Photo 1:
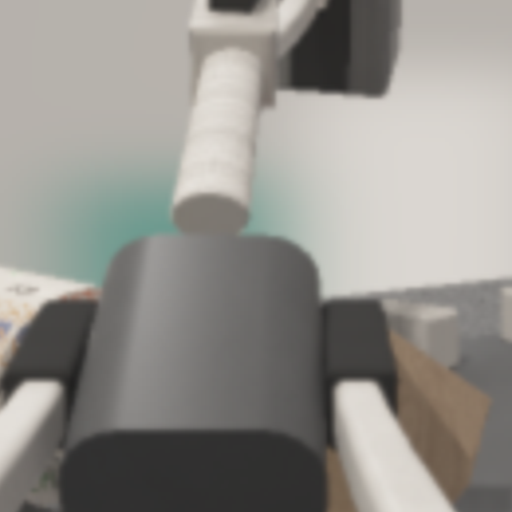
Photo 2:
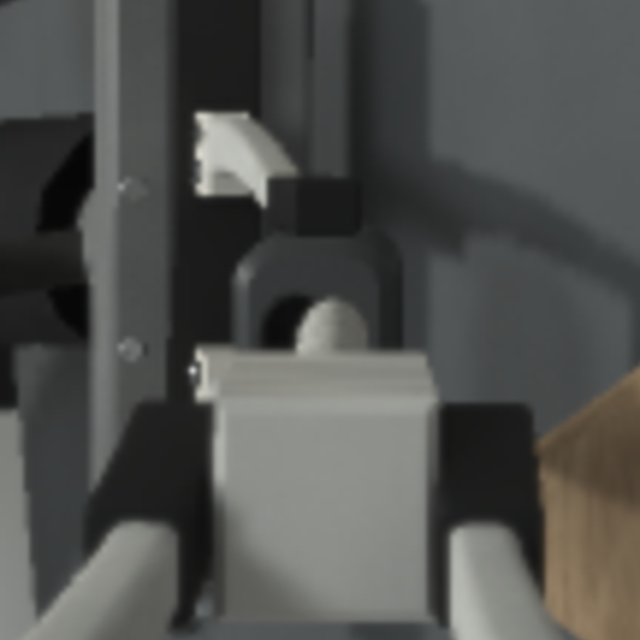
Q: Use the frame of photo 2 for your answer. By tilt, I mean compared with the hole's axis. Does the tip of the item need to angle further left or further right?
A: Further right
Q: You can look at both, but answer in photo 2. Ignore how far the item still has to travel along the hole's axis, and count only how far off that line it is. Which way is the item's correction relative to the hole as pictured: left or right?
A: Left
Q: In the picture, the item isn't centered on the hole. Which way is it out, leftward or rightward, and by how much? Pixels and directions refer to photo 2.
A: Rightward, 7.4 mm
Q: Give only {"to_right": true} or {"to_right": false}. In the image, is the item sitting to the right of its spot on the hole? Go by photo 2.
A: {"to_right": true}
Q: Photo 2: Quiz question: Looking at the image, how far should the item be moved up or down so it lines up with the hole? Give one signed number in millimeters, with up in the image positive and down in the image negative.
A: -2.9 mm
